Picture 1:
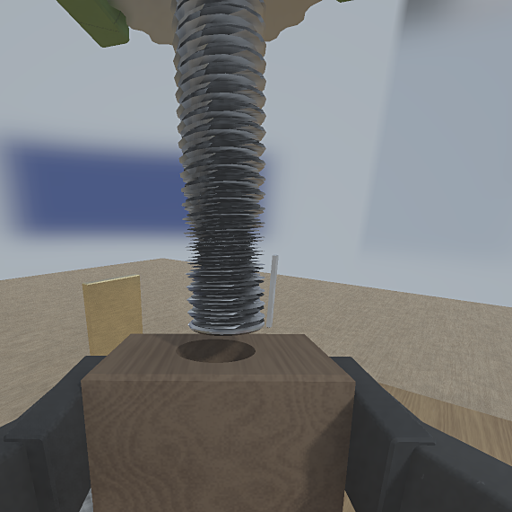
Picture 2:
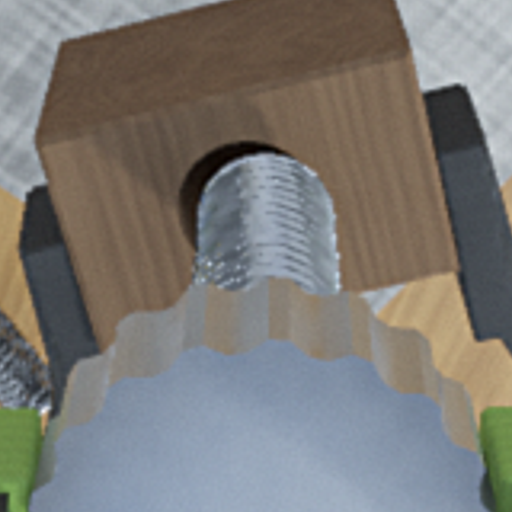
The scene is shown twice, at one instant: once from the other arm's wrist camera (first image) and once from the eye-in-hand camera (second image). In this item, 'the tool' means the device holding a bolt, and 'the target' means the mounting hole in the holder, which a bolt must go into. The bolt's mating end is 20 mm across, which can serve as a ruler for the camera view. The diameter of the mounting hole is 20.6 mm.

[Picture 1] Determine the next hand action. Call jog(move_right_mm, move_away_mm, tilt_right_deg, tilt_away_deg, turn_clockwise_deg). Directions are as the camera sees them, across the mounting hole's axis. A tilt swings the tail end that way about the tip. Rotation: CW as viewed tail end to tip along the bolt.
jog(-2.8, -0.5, 2, 1, 0)
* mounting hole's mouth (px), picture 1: [215, 349]
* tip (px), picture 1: [226, 326]
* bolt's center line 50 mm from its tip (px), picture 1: [220, 106]
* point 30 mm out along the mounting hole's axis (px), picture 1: [215, 229]
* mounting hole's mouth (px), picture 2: [247, 207]
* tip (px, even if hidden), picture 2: [265, 215]
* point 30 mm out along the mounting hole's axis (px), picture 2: [250, 290]
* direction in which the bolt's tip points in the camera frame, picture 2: [0.02, -0.46, 0.89]
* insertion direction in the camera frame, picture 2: [-0.01, -0.44, 0.90]
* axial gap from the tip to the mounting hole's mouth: 6.0 mm
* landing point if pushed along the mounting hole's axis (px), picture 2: [264, 199]
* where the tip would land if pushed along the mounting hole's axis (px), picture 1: [226, 348]
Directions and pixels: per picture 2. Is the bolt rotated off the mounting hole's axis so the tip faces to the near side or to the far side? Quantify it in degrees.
near side, 1°
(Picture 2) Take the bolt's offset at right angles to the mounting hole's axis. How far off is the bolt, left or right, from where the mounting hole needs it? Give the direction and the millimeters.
2.7 mm right
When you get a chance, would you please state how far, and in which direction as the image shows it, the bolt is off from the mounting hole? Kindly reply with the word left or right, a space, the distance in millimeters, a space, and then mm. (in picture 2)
right 2.7 mm
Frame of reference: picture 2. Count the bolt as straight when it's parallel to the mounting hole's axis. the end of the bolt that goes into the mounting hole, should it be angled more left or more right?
left
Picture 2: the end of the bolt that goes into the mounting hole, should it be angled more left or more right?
left
